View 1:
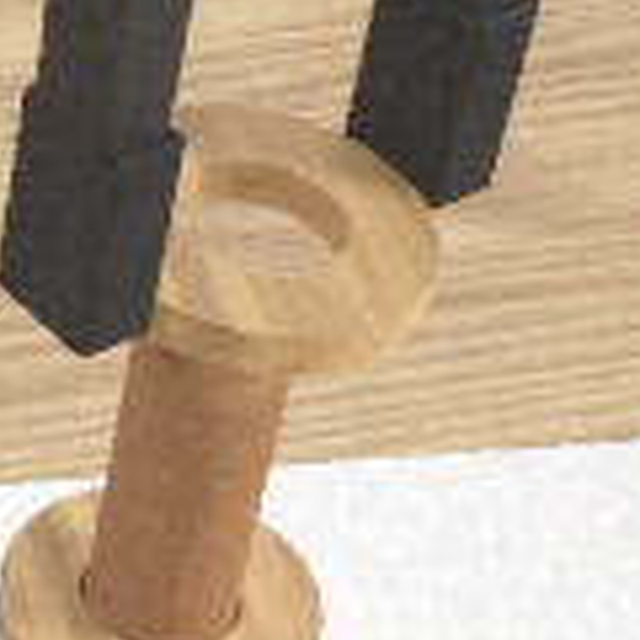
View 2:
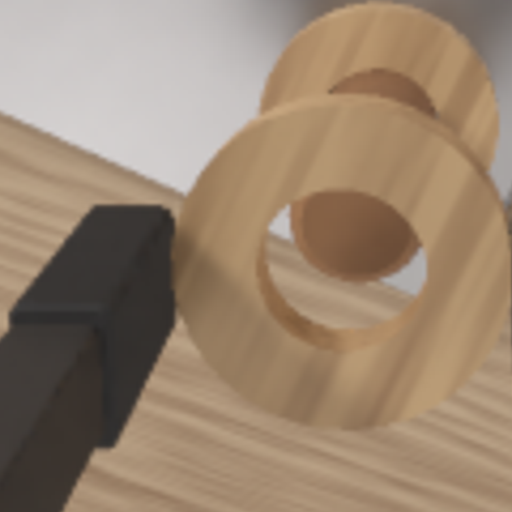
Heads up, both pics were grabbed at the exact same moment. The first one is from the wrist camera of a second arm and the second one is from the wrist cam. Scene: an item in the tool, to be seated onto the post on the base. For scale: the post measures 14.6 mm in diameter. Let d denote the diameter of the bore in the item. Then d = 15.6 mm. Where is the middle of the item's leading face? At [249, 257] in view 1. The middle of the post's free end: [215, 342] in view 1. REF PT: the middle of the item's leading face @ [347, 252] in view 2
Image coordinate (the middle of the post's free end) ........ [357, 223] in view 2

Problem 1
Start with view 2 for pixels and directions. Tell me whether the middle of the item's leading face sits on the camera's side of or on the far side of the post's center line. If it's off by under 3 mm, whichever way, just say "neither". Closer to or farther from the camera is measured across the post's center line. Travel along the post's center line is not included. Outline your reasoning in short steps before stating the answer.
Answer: View 2: leading end at [347, 252], post at [357, 223]
View 1: leading end at [249, 257], post at [215, 342]
Let g be the gap along the axis, d the offset away from view 2's camera, and s the offset to the right in view 2
s ≈ -0.3 mm
In view 2 it looks 2.7 mm out along the axis: 0.4 g + 0.92 d = 2.7
In view 1 it looks 7.6 mm out along the axis: 0.78 g + 0.5 d - 0.37 s = 7.6
Solving: g = 10.7 mm, d = -1.7 mm
Answer: neither

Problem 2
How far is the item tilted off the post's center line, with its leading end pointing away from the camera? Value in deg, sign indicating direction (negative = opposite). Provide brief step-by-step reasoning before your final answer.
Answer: Leading end at [347, 252]
10 mm back along its center line: [332, 298]
If it were straight, that would be at [336, 301]
The difference has a component of 2.3 px towards the camera
At about 10.79 px/mm, that's 2.3 / 10.79 = 0.2 mm
Its back end leans asin(0.2 / 10) = 1° that way, so its leading end points away from the camera
Answer: 1

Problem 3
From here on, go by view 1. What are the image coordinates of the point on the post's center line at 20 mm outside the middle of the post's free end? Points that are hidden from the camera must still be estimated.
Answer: [254, 159]

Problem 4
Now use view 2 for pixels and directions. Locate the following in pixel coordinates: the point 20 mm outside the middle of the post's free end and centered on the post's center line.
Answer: [337, 316]

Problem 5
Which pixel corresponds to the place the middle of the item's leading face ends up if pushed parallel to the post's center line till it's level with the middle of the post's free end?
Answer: [357, 207]

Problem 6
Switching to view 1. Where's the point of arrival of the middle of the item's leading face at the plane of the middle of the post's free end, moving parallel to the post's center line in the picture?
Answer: [228, 353]

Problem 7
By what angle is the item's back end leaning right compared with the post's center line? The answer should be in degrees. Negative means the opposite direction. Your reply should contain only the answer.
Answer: 3

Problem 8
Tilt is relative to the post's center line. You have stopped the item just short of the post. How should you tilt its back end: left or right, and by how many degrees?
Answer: Left, 3°
